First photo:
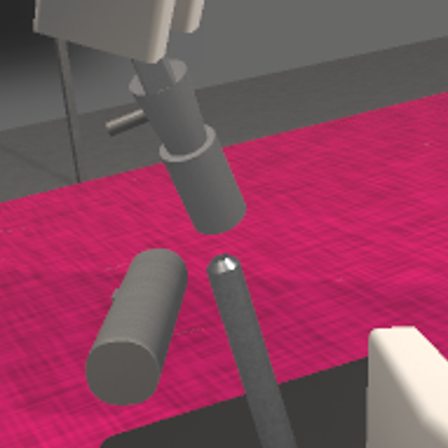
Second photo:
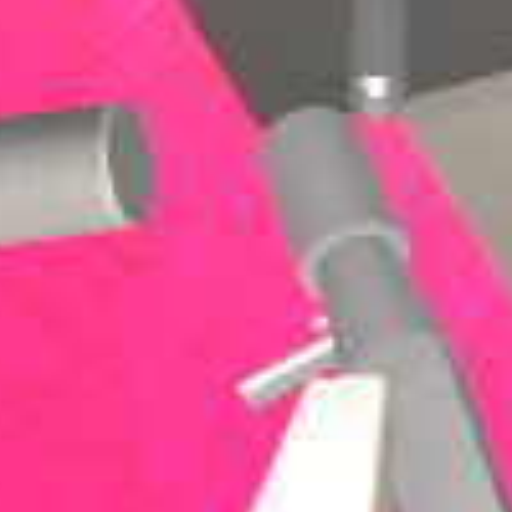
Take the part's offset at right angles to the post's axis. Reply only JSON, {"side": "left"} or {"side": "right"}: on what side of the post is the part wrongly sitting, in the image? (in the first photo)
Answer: {"side": "right"}

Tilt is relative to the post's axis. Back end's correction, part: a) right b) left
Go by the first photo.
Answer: a

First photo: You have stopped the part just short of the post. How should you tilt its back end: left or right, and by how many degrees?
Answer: Right, 6°

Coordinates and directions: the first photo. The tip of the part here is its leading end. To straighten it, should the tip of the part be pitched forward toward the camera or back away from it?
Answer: The tip should be pitched forward toward the camera.

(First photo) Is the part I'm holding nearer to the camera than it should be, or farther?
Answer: It's farther than it should be.

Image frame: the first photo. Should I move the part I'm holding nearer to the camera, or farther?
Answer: I should move it nearer.

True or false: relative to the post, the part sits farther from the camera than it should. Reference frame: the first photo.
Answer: True
